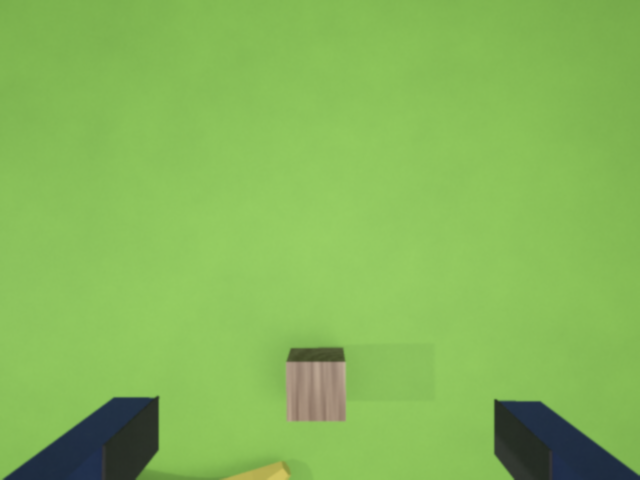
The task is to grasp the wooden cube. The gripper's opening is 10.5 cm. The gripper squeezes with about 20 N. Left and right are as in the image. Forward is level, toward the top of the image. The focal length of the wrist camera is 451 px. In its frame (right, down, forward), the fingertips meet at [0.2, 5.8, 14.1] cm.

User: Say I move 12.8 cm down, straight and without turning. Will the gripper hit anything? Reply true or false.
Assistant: false

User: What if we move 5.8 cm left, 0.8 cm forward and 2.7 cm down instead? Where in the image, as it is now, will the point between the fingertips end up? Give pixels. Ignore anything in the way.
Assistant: [172, 372]

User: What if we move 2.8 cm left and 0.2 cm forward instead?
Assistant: [236, 418]

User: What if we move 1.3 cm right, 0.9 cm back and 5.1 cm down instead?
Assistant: [357, 396]
